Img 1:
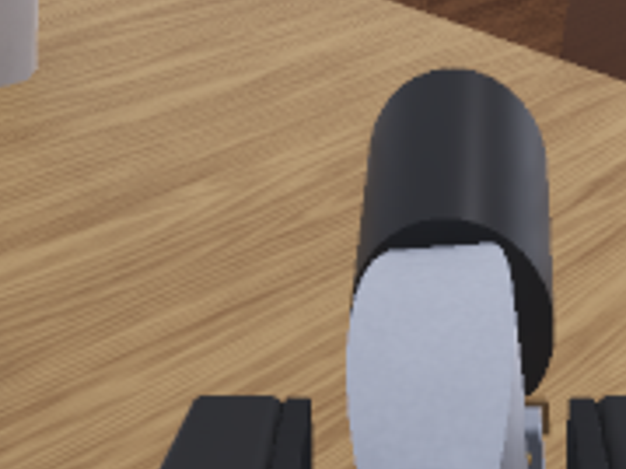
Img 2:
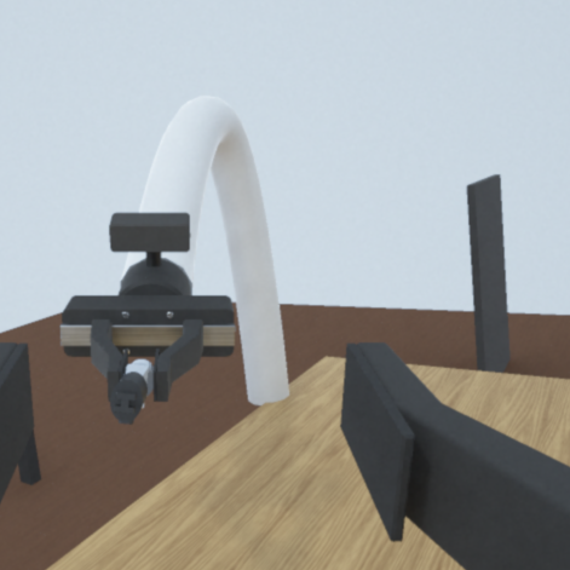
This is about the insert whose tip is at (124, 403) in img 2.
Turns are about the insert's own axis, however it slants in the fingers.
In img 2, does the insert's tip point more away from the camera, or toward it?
Toward
